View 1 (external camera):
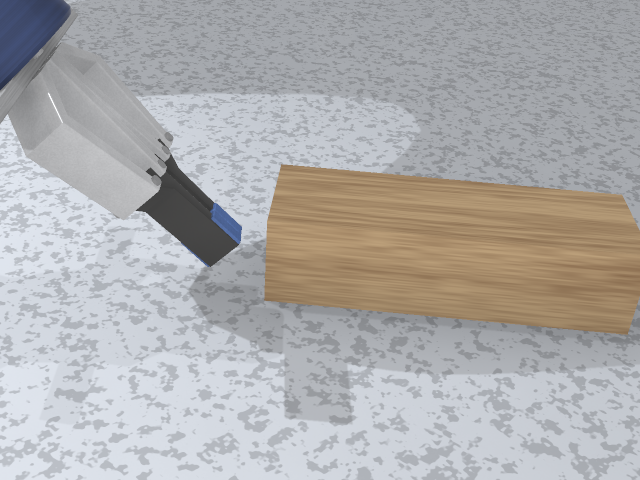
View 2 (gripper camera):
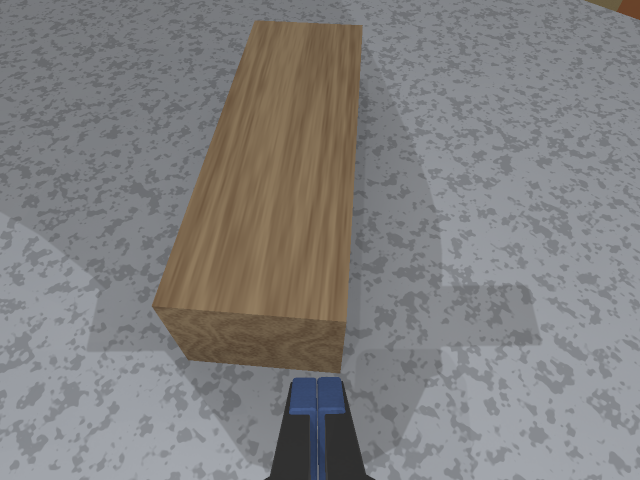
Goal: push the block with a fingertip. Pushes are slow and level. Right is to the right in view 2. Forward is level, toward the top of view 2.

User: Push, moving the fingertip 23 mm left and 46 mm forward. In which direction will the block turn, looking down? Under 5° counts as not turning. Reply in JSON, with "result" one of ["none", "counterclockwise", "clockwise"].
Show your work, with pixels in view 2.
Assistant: The push goes from (317, 409) to (255, 279).
In view 2, it goes mostly up.
The center of mass is at (289, 165).
The push's line passes left of the center of mass.
Pushing up, left of the center of mass, turns it clockwise.
Answer: {"result": "clockwise"}

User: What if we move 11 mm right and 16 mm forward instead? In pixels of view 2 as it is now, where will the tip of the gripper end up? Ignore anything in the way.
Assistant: (352, 358)
